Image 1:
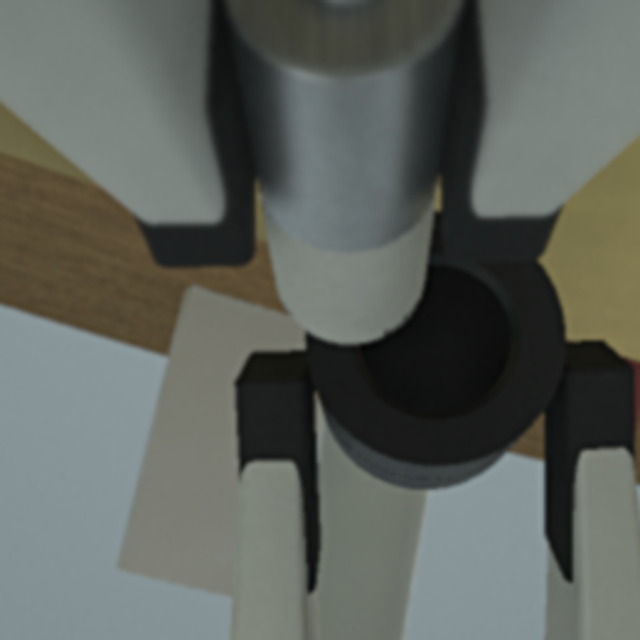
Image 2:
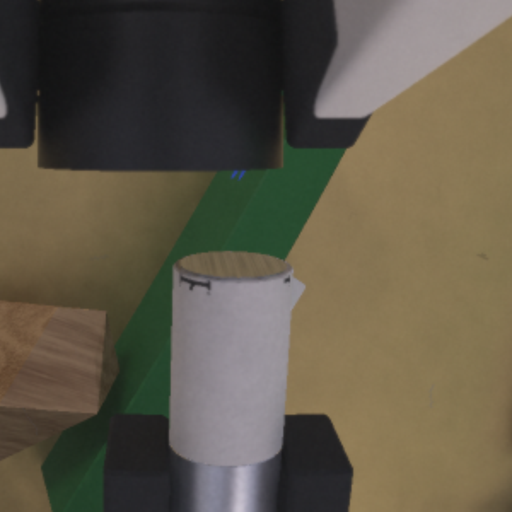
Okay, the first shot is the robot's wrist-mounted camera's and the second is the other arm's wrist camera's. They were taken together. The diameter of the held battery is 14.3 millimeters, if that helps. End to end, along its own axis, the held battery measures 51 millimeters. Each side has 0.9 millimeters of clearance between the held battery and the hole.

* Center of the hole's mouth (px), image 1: (436, 335)
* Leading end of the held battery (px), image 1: (349, 273)
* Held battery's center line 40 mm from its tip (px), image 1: (345, 60)
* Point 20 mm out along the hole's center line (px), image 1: (446, 289)
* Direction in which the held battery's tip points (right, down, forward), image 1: [-0.01, 0.43, 0.90]
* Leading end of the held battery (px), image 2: (233, 263)
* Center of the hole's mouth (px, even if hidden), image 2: (160, 167)
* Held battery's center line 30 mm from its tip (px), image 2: (223, 484)
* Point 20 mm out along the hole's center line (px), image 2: (160, 339)
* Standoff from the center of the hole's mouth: 11.7 mm
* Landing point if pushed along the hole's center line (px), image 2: (233, 166)
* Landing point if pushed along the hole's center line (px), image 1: (352, 301)
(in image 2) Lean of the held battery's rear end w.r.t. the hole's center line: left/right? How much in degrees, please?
Left, 1°
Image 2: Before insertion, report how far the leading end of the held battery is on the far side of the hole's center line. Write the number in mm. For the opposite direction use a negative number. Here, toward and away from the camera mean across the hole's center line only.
4.3
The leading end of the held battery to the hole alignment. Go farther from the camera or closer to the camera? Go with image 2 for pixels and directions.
Closer
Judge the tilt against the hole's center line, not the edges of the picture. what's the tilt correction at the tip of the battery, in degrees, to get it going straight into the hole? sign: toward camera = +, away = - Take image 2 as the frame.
-6°
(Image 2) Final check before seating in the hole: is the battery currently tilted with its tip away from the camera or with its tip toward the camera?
It is tilted with its tip 6° toward the camera.
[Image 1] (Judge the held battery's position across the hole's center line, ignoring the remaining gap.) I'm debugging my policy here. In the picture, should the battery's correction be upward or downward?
Downward
